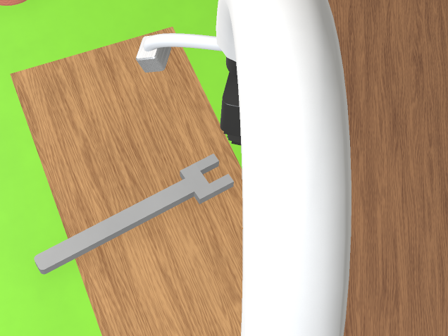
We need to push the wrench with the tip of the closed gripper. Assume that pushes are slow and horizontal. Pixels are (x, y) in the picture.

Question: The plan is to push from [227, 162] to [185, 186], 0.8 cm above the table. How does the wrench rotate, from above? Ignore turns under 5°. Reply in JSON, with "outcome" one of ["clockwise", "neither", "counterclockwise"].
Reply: {"outcome": "neither"}
